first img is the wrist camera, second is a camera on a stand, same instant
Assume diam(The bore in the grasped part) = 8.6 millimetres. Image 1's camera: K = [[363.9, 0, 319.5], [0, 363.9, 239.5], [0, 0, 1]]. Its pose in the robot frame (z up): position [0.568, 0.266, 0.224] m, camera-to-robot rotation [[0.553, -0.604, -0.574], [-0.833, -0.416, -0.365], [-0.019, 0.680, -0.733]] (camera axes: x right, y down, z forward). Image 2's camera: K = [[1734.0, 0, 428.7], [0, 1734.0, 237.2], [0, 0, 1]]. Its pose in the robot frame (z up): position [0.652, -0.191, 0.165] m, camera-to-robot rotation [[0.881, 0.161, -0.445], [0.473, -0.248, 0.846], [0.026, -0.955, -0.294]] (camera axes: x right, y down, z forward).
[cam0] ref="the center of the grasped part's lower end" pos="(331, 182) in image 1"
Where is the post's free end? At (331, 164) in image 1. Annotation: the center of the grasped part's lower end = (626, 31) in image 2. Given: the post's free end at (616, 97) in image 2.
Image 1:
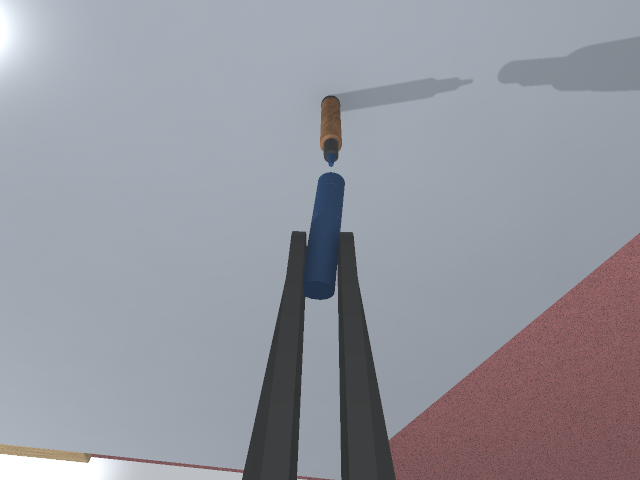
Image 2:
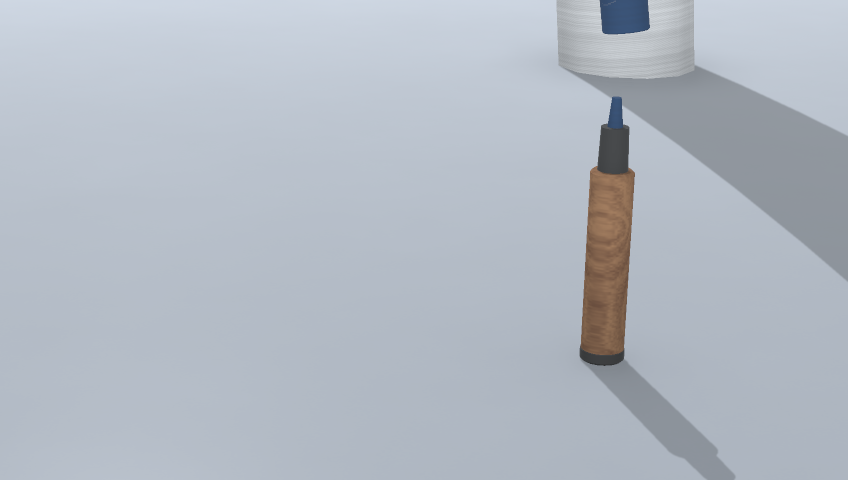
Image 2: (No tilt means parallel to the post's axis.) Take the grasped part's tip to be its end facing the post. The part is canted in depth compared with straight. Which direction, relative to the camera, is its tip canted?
Toward the camera
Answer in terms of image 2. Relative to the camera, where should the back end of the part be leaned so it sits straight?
Toward the camera
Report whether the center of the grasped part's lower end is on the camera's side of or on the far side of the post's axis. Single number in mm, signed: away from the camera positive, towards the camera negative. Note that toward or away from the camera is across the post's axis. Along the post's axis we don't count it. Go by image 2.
0.2
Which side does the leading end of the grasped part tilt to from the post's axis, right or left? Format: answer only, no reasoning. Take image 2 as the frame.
right
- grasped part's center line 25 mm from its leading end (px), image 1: (326, 223)
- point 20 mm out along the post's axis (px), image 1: (331, 188)
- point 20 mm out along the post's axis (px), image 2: (621, 19)
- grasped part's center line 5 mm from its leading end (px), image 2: (624, 11)
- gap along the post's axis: 17.0 mm
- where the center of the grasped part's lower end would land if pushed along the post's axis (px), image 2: (622, 97)
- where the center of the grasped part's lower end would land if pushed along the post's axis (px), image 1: (331, 162)
